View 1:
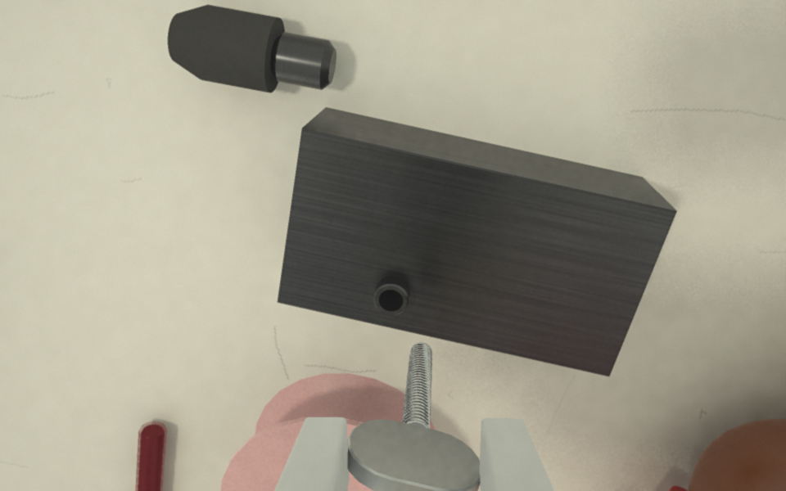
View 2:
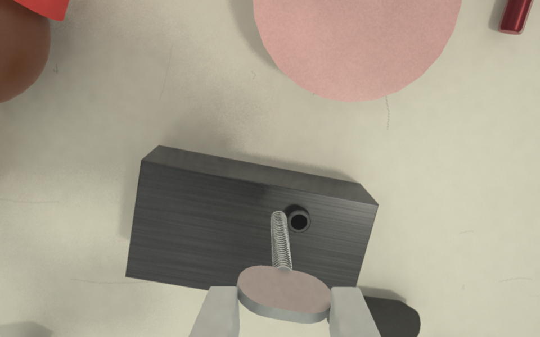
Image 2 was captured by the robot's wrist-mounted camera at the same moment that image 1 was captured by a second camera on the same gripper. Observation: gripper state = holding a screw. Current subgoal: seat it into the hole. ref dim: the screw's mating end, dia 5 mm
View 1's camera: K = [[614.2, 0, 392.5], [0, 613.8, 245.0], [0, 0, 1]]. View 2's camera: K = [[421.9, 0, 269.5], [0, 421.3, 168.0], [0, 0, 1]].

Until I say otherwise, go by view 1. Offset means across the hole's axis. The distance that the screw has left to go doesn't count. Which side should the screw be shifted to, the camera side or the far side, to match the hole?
The camera side, 5 mm.

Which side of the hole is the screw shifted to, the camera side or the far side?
The far side, 5 mm.

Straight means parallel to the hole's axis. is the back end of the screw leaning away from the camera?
no

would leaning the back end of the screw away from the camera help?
yes

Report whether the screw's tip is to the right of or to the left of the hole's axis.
Right

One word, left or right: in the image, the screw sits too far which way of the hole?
right

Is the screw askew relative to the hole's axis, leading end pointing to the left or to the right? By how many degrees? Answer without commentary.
Left, 0.3°
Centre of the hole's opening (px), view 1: [390, 300]
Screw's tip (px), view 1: [421, 352]
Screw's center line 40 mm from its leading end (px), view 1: [413, 467]
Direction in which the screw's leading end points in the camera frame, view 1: [0.08, -0.28, 0.96]
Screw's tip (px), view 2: [278, 217]
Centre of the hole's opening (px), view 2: [299, 222]
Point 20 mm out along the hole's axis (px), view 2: [305, 246]
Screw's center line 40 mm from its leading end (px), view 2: [284, 298]
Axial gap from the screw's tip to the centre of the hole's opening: 12 mm
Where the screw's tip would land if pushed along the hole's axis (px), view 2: [276, 205]
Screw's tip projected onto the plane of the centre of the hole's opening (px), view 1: [423, 325]

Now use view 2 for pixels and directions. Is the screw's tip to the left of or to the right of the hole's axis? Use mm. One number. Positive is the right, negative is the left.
-6

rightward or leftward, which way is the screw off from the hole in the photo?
leftward

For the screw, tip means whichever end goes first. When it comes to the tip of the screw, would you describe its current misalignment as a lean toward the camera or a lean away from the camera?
Toward

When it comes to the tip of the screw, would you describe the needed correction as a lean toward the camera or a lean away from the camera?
Away
